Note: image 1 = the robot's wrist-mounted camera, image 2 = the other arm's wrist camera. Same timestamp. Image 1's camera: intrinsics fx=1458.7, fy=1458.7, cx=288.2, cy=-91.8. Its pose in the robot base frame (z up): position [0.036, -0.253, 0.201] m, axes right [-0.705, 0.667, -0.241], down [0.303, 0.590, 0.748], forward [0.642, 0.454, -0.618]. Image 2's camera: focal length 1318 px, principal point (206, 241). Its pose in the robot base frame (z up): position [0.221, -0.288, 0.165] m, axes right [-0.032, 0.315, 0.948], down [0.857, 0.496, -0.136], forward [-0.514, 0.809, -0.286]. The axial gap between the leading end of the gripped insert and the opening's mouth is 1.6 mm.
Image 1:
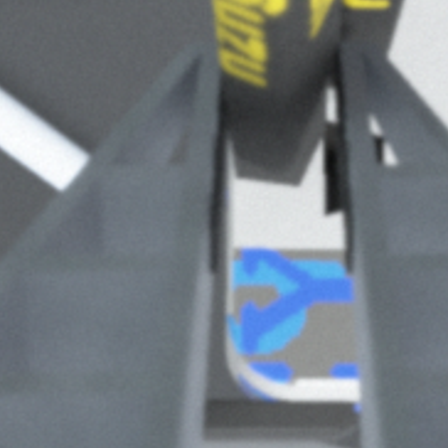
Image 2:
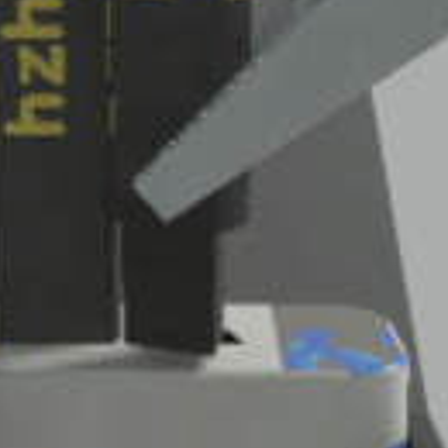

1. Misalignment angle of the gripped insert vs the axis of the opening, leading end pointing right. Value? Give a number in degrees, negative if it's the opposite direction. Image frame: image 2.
0
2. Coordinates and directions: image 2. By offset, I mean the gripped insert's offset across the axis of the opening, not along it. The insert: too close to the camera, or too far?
Too close
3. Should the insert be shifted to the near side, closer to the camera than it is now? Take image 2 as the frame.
No
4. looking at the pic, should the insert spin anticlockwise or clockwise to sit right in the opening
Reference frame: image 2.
anticlockwise
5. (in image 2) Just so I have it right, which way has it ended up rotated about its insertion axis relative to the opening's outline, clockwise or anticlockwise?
Clockwise
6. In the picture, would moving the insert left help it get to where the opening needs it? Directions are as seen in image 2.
No
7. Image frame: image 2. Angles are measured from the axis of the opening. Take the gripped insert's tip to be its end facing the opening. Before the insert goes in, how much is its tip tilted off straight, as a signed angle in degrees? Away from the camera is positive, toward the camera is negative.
+3°
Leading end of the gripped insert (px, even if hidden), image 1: (284, 147)
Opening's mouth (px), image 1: (354, 167)
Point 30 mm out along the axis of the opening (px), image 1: (381, 73)
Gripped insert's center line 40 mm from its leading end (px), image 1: (283, 8)
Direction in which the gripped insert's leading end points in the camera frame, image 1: [0.00, 0.46, 0.89]
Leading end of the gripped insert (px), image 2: (181, 342)
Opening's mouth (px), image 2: (197, 337)
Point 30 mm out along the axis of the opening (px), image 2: (197, 89)
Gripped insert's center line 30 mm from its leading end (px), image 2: (180, 82)
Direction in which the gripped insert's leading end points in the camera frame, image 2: [0.00, 0.97, 0.24]
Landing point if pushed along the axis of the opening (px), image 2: (181, 355)
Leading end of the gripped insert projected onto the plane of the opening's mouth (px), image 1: (284, 151)
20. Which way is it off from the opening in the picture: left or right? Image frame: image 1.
Left
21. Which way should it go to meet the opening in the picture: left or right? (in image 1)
Right
